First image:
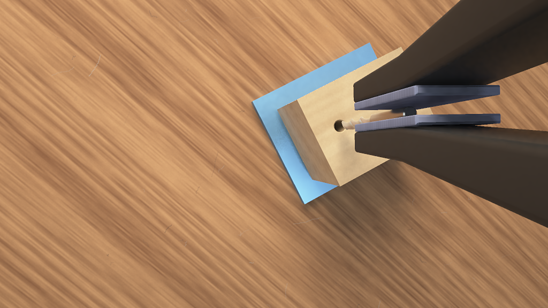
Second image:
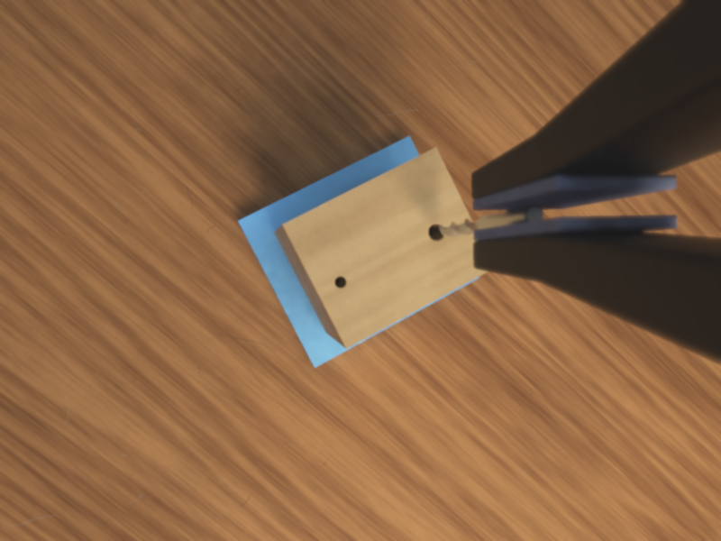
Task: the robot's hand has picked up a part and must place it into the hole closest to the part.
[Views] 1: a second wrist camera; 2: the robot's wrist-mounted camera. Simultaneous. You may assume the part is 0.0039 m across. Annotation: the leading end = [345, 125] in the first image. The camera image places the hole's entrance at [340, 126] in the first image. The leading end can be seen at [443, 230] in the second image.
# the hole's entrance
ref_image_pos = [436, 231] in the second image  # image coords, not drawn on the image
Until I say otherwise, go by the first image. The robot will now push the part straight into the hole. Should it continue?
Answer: Yes. It's lined up and straight, so push it straight in.
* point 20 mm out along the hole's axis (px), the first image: [358, 123]
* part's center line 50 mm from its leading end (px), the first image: [405, 114]
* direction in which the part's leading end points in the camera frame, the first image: [-0.17, 0.00, 0.99]
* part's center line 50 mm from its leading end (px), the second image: [527, 216]
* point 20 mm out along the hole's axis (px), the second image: [461, 227]
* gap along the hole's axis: 6 mm
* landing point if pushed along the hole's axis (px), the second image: [436, 231]
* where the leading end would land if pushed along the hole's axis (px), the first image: [339, 126]
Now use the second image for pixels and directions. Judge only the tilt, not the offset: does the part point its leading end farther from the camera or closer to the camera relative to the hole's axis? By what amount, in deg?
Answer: 0°
